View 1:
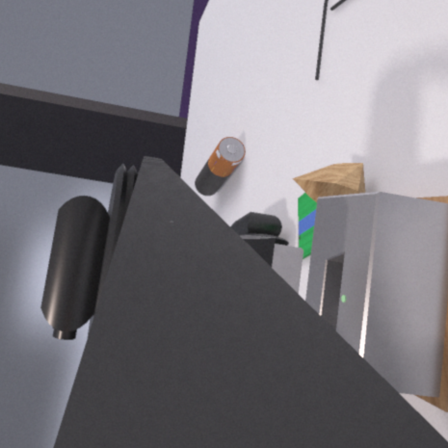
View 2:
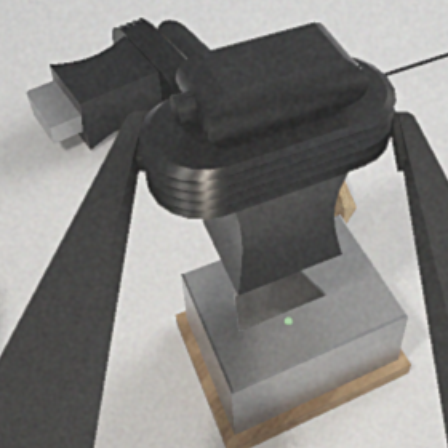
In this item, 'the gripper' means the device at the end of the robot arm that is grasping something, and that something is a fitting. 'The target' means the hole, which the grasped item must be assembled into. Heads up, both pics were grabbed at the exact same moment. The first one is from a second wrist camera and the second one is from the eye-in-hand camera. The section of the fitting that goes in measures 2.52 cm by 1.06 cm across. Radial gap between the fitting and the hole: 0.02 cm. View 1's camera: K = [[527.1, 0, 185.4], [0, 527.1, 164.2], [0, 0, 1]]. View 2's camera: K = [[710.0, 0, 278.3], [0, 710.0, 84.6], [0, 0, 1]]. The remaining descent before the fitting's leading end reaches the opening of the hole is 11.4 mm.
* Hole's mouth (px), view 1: (330, 294)
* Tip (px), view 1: (292, 289)
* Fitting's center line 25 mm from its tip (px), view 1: (212, 278)
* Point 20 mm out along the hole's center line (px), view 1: (267, 285)
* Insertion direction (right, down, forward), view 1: [0.97, 0.17, 0.17]
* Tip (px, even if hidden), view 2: (270, 264)
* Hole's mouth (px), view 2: (274, 295)
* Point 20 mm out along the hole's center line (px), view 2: (275, 252)
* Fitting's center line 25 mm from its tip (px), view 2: (271, 204)
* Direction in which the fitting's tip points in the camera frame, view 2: [-0.01, 0.76, 0.65]
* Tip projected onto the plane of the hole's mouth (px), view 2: (270, 289)
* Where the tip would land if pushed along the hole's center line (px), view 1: (326, 293)
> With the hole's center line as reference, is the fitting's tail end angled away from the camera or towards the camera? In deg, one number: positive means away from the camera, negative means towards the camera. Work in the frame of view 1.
0
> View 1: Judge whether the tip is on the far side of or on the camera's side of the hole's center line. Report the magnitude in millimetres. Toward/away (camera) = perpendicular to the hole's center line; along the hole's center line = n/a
2.5 mm to the far side
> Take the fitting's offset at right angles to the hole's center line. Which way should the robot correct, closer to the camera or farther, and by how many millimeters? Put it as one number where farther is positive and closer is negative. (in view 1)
-2.5 mm
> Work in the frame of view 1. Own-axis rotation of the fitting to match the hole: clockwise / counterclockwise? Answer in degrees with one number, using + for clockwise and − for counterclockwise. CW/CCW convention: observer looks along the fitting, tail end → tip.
0
